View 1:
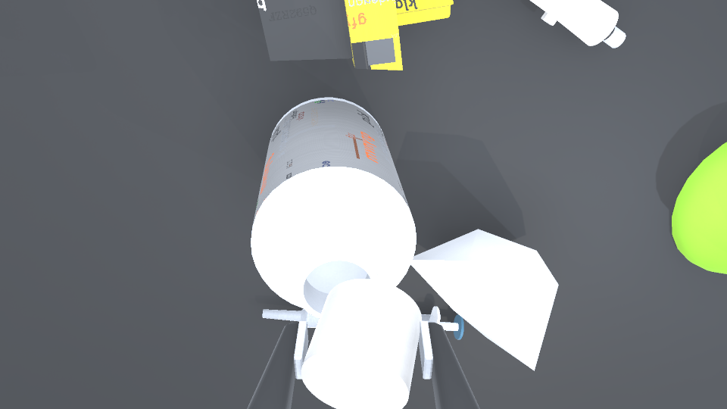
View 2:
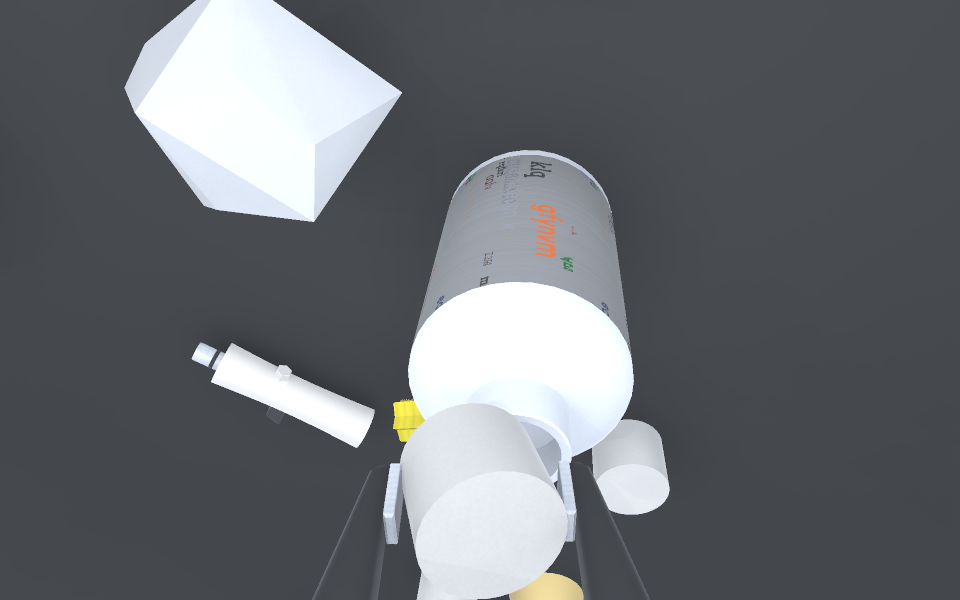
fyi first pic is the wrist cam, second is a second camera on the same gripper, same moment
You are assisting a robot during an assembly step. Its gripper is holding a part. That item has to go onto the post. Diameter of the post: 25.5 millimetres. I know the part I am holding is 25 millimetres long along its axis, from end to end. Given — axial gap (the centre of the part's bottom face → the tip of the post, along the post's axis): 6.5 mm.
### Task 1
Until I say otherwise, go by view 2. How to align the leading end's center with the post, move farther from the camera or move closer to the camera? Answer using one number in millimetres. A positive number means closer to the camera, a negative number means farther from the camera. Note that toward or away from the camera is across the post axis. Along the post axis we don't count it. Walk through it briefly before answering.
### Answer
View 2: leading end at [466, 461], post at [514, 455]
View 1: leading end at [373, 312], post at [337, 289]
Let g be the gap along the axis, d the offset away from view 2's camera, and s the offset to the right in view 2
s ≈ -10.5 mm
In view 2 it looks 2.1 mm out along the axis: 0.72 g + 0.69 d + 0.03 s = 2.1
In view 1 it looks 7.5 mm out along the axis: 0.6 g - 0.79 d - 0.09 s = 7.5
Solving: g = 6.5 mm, d = -3.3 mm
=> -3.3
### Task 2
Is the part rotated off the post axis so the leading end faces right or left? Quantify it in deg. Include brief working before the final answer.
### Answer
Leading end at [466, 461]
20 mm back along its center line: [487, 521]
If it were straight, that would be at [456, 538]
The difference has a component of 29.7 px right
At about 5.22 px/mm, that's 29.7 / 5.22 = 5.7 mm
Its rear end leans asin(5.7 / 20) = 17° that way, so its leading end points left
=> left, 17 degrees
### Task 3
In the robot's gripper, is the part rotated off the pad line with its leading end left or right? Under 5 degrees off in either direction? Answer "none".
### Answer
left
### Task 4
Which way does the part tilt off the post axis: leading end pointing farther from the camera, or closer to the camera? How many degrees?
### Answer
farther, 13 degrees
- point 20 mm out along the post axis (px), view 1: [341, 334]
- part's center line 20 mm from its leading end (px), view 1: [358, 370]
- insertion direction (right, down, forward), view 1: [-0.09, -0.46, 0.88]
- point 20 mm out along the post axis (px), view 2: [510, 527]
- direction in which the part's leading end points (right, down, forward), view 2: [-0.22, -0.37, 0.90]
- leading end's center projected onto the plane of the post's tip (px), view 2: [469, 439]
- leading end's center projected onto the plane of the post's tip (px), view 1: [371, 298]
